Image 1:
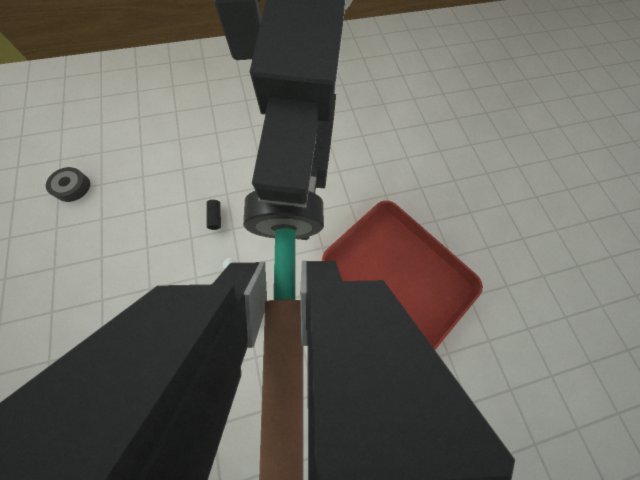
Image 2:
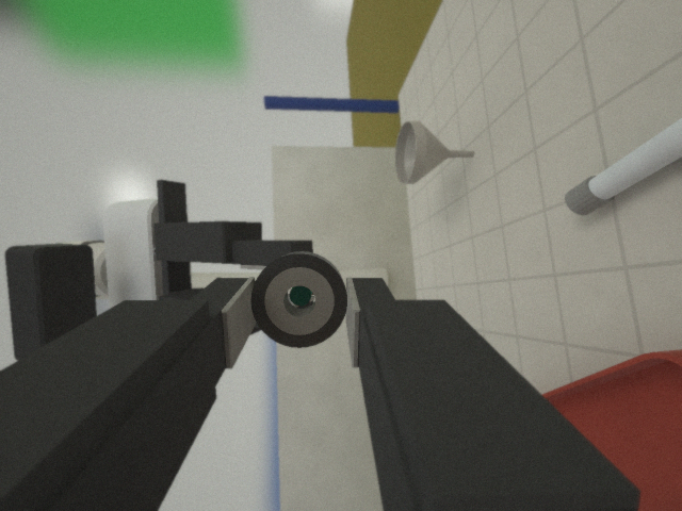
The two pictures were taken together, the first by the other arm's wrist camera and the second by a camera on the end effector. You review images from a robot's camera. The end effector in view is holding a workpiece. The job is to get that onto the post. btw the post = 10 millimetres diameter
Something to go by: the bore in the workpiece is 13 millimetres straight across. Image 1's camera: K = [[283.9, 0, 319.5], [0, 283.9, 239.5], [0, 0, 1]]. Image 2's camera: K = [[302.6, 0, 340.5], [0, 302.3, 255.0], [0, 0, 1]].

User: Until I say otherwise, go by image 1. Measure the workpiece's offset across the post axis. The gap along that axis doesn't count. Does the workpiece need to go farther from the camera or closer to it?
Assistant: Closer to the camera, by 1.0 mm.
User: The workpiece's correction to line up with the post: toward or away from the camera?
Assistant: Toward
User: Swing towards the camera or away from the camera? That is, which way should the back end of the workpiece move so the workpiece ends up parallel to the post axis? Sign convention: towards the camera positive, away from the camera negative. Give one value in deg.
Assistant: 0.3
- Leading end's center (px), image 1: (284, 228)
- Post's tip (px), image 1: (285, 231)
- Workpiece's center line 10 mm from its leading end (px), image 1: (284, 209)
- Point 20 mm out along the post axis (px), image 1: (286, 193)
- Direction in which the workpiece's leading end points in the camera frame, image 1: [0.02, 0.96, -0.27]
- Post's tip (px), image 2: (300, 295)
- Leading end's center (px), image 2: (302, 294)
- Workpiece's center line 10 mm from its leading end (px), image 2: (300, 299)
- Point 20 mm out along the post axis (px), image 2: (295, 306)
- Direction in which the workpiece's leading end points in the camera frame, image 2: [-0.05, -0.09, 0.99]
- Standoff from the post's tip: 1.9 mm
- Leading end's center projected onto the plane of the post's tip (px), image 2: (302, 293)
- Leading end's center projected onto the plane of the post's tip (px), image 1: (284, 232)
